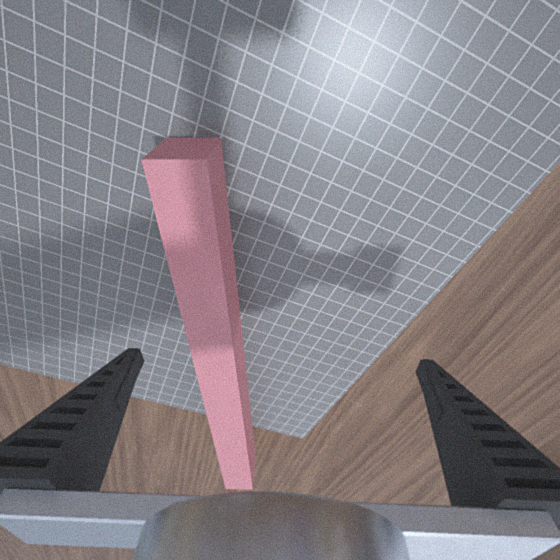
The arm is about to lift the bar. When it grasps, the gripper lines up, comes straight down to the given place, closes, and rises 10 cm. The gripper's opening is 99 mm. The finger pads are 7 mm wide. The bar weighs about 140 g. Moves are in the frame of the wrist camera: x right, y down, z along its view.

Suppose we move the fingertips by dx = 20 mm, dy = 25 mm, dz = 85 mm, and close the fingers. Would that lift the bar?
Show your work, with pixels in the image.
Open fingertips: (232, 364) and (392, 370)
Their height above the table: 6 mm
Way in: a finger hits the bar at (226, 397).
Answer: No

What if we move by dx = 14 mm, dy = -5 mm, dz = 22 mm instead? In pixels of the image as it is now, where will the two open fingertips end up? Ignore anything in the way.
(198, 331) and (430, 340)

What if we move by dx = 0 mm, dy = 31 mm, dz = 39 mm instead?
(176, 400) and (383, 409)
